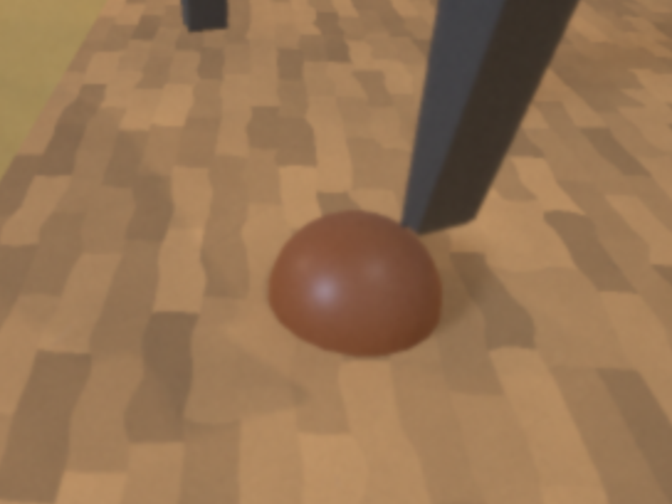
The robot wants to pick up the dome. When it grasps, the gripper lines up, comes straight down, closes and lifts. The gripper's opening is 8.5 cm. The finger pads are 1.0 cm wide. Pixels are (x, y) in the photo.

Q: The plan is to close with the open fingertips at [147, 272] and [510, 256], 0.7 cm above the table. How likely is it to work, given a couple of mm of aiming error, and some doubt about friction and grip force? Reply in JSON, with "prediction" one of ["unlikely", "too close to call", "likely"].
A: {"prediction": "too close to call"}
